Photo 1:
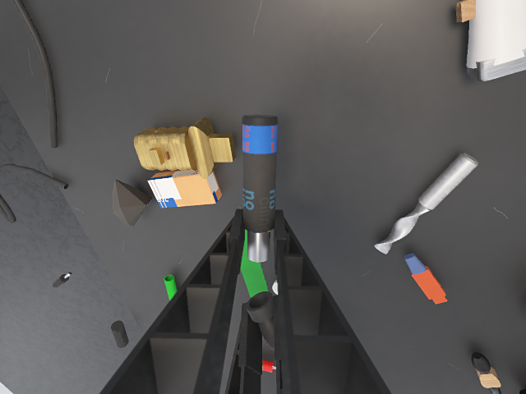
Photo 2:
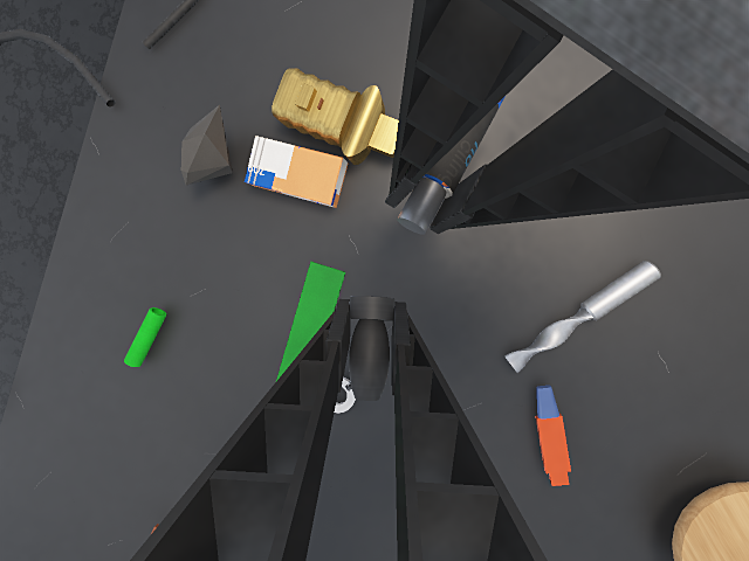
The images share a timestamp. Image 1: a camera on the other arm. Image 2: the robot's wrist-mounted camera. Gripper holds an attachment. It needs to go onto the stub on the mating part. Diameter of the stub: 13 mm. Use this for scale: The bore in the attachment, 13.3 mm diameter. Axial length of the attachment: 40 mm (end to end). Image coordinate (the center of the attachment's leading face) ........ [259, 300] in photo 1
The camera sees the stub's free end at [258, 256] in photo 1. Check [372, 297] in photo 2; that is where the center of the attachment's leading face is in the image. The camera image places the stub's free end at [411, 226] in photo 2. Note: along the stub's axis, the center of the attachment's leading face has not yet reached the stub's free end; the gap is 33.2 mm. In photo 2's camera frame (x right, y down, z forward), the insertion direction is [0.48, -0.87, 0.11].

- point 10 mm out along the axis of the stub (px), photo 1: [258, 270]
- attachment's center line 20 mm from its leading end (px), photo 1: [271, 325]
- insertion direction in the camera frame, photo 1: [0.01, -0.94, -0.33]
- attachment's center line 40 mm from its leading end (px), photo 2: [367, 398]
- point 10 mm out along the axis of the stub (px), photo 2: [399, 247]
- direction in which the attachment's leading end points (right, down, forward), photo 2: [0.05, -0.99, 0.12]
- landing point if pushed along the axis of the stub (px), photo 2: [410, 227]
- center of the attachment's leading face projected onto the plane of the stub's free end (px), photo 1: [259, 254]
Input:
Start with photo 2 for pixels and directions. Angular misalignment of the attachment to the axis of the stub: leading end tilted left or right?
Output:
left
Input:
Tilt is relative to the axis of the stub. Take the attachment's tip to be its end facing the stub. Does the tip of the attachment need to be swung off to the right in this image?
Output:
Yes.
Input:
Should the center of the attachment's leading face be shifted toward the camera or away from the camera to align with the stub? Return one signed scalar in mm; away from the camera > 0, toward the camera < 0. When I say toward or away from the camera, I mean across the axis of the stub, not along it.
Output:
-2.2
